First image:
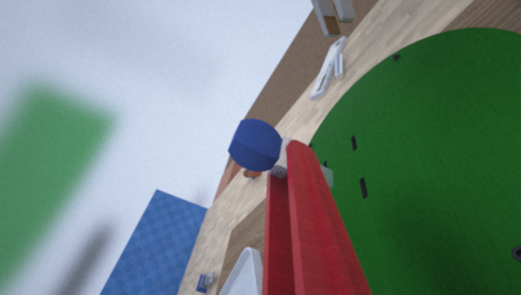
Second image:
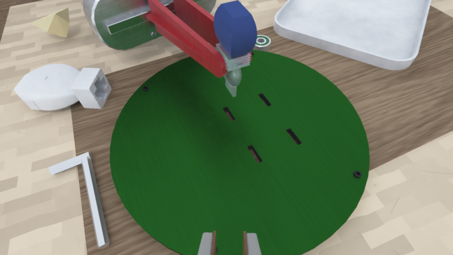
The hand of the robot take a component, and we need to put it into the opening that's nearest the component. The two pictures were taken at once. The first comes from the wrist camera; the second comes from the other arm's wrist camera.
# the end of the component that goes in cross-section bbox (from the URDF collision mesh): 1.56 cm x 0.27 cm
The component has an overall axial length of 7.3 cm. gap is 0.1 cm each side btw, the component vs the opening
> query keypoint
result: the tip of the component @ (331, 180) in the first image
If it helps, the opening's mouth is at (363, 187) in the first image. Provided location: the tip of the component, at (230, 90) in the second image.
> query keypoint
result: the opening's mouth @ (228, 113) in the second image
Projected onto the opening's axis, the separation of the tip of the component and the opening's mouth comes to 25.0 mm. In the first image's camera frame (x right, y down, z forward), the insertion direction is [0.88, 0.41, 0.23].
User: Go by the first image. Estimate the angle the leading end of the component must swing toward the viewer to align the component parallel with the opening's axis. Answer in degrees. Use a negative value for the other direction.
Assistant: -3
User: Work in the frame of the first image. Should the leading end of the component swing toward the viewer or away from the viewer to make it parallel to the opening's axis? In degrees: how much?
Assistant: 3° away
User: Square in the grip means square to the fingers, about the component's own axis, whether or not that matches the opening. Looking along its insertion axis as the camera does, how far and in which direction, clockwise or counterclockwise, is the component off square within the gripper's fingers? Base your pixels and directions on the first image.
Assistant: It's 11° clockwise off square in the fingers.
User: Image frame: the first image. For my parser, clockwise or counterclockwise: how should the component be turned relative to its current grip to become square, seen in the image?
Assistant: counterclockwise
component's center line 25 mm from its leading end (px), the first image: (300, 165)
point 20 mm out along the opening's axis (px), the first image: (340, 176)
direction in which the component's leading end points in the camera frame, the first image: [0.89, 0.41, 0.18]
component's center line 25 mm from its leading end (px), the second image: (232, 68)
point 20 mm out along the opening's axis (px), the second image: (228, 98)
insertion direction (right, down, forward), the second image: [0.02, 0.60, 0.80]
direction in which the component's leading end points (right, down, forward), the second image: [-0.03, 0.59, 0.80]
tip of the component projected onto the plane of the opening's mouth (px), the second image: (230, 110)
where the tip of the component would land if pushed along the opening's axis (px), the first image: (360, 193)
